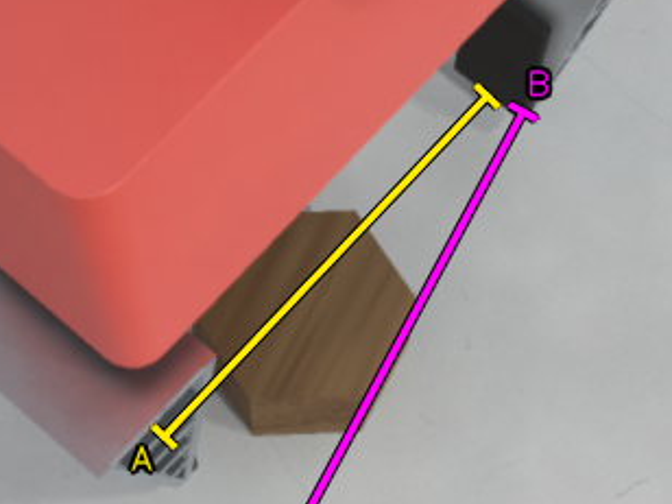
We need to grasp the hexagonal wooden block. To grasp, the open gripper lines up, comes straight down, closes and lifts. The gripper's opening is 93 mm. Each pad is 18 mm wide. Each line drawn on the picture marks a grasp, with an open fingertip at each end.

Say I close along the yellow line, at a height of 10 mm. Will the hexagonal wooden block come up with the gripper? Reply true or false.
true
